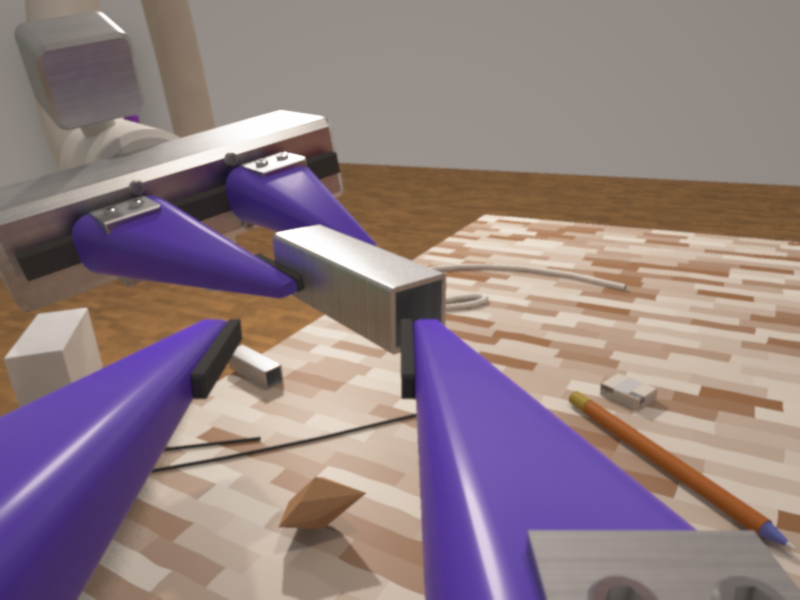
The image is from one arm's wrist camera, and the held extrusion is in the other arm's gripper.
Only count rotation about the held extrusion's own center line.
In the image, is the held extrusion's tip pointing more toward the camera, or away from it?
Toward

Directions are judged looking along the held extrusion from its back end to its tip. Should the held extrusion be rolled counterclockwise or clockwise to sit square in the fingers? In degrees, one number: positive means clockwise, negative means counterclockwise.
10

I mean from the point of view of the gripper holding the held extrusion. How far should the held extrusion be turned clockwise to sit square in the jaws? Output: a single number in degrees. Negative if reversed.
10

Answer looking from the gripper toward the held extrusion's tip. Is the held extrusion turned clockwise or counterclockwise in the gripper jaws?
Counterclockwise

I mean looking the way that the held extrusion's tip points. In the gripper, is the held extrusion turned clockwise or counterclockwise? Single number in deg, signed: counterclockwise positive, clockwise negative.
10
